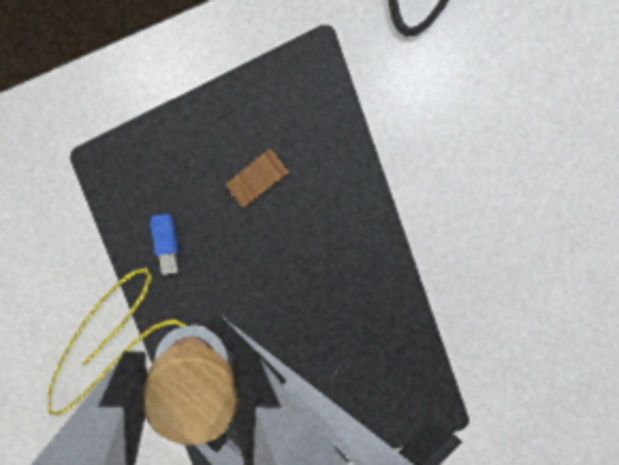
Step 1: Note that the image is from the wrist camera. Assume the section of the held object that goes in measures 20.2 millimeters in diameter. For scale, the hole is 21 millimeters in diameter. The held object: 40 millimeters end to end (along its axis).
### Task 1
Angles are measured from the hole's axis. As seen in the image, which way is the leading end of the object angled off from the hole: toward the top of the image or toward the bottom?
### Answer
top

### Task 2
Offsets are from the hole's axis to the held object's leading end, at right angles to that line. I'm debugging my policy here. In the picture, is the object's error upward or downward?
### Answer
Upward

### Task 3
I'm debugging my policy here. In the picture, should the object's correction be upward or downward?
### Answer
Downward

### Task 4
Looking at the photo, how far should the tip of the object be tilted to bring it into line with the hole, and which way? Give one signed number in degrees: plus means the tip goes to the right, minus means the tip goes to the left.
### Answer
3°

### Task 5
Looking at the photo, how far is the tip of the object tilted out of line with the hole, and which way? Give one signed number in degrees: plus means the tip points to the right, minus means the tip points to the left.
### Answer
-3°
